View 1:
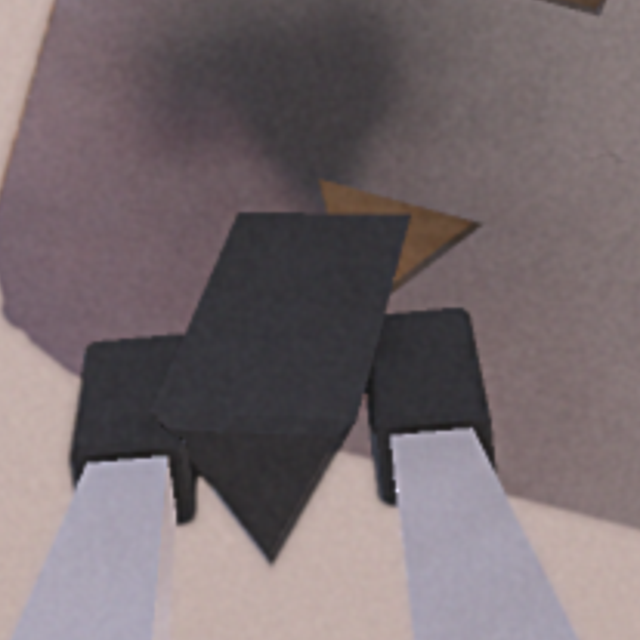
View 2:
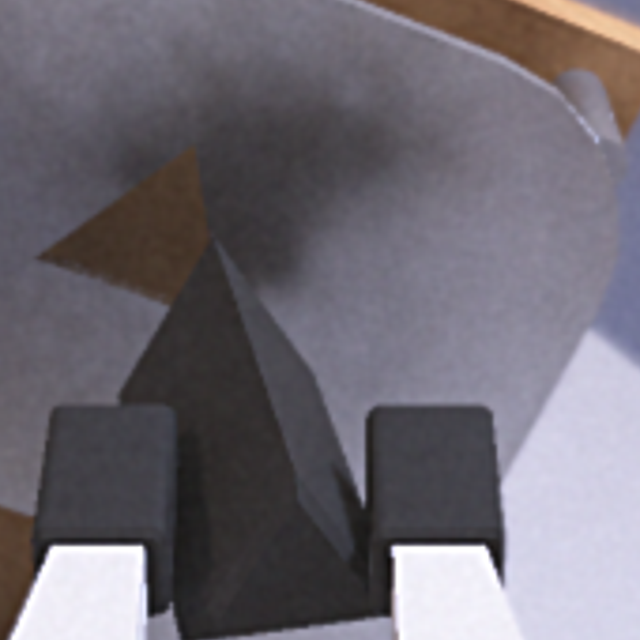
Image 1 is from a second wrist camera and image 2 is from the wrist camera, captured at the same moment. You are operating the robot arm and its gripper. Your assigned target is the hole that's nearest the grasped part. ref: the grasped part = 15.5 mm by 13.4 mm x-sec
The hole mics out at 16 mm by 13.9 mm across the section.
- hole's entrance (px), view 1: (385, 242)
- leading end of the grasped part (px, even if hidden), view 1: (330, 253)
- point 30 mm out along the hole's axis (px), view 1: (402, 461)
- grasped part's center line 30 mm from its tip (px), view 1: (260, 463)
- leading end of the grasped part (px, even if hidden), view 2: (213, 329)
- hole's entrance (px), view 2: (150, 244)
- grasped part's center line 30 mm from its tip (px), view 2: (293, 574)
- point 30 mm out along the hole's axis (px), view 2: (138, 450)
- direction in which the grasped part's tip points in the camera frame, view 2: [-0.21, -0.59, 0.78]
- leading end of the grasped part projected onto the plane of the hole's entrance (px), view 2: (213, 287)
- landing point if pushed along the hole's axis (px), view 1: (329, 210)
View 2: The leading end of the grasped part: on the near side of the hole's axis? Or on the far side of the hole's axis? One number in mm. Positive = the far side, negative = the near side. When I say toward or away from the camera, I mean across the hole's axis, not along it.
+3.6
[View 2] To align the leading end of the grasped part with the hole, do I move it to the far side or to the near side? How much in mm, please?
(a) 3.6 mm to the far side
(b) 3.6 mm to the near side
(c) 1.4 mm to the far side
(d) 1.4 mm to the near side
b
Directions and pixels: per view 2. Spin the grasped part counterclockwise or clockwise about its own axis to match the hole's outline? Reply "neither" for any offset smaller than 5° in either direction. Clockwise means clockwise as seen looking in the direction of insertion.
clockwise
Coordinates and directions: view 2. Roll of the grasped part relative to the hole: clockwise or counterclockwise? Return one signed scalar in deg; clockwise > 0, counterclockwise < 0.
-23
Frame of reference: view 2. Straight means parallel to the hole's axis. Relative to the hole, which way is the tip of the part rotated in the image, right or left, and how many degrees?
Left, 11 degrees
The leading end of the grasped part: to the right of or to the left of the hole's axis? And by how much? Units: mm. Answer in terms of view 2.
right, 5.1 mm
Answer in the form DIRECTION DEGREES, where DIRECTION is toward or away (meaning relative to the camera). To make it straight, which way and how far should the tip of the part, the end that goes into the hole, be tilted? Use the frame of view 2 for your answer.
away 3
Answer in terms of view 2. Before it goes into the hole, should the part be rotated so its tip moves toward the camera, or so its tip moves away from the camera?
It should be rotated so its tip moves away from the camera.
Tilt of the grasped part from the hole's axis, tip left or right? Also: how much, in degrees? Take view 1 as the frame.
right, 11°
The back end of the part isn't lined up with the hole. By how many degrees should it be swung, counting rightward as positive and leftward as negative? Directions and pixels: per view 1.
+11°
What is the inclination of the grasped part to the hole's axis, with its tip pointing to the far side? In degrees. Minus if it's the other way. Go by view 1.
+3
